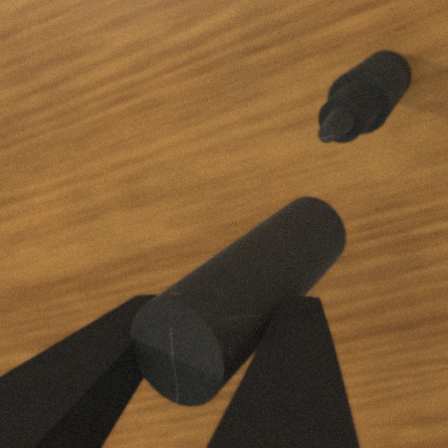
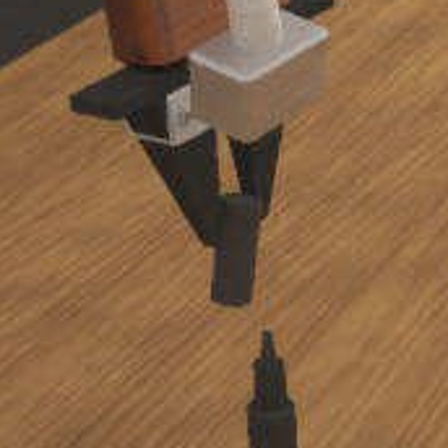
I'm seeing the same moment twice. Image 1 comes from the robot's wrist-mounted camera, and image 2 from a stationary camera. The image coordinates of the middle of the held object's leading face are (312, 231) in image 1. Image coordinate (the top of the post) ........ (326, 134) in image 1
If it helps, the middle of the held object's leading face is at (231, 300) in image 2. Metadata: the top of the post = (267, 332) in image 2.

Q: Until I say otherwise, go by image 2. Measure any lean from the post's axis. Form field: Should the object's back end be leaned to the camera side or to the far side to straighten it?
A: The back end should be leaned 5° to the camera side.
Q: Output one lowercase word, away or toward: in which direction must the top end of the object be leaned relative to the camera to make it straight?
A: toward
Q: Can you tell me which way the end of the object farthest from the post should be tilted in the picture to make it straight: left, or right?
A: Left
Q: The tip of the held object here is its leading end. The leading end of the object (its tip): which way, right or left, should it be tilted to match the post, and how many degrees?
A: Right, 8°
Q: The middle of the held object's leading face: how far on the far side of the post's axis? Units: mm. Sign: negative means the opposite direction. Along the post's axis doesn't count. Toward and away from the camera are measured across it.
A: 13
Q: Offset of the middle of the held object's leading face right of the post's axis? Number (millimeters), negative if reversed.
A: -12
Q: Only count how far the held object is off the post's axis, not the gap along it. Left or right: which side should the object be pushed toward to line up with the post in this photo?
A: right
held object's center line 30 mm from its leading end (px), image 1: (208, 324)
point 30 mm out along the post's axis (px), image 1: (263, 197)
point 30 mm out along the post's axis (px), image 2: (263, 250)
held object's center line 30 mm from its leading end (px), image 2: (239, 216)
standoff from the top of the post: 7 mm
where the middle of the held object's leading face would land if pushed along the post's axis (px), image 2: (232, 318)
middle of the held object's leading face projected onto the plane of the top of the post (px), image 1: (323, 215)
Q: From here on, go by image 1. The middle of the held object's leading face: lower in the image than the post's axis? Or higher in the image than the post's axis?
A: lower
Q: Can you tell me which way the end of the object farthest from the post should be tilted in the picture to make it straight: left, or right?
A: Right
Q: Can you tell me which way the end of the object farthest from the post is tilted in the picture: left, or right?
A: Left
